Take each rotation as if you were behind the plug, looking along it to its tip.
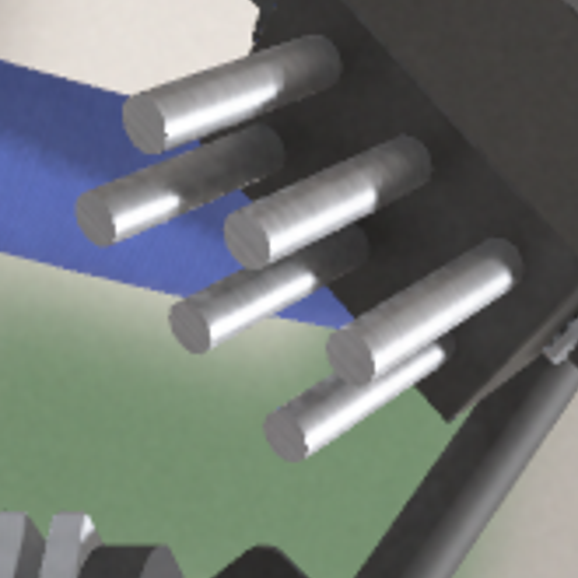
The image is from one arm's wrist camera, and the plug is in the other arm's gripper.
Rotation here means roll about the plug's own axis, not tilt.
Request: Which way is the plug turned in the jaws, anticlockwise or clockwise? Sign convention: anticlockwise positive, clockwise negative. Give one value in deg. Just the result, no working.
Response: 4.1
